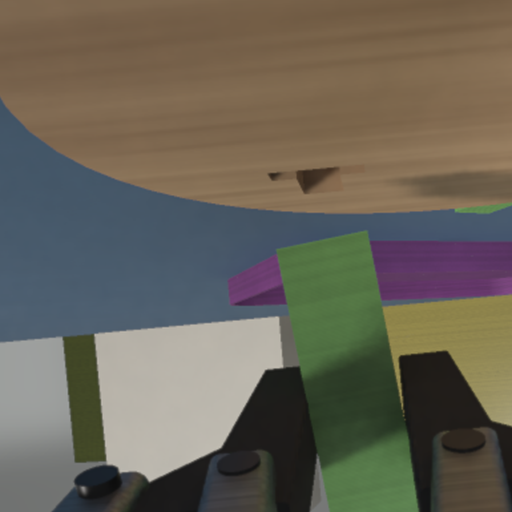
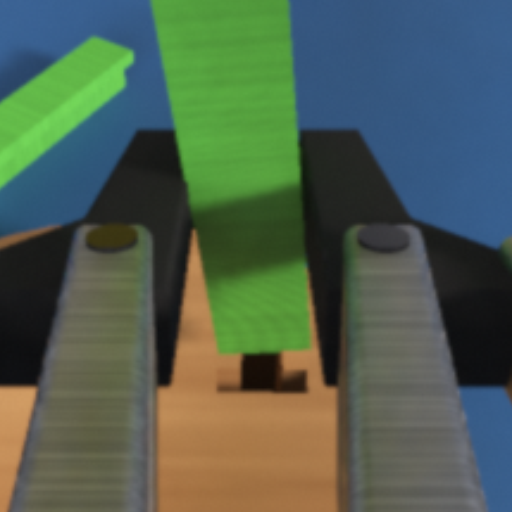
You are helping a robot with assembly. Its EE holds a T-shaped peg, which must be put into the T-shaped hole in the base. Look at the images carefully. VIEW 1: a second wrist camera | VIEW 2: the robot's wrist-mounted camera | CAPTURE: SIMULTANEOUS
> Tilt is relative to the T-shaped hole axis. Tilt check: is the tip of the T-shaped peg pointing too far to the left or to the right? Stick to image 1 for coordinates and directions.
left

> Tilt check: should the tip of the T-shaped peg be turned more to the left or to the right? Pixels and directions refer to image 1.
right
